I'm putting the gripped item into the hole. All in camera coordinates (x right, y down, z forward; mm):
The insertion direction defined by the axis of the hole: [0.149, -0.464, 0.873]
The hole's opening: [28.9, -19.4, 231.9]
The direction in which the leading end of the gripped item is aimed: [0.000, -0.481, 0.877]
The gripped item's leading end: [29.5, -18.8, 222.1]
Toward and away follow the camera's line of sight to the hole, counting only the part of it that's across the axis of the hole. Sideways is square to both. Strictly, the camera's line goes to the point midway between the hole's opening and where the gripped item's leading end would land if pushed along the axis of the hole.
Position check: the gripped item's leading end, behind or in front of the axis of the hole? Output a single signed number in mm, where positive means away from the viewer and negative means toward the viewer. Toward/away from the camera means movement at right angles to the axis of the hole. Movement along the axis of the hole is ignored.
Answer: -4

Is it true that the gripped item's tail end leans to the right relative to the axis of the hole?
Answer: yes

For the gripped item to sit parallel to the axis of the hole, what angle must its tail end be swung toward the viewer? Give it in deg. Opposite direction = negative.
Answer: 0.6

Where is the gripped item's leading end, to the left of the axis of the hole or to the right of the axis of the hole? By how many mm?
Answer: right, 2 mm
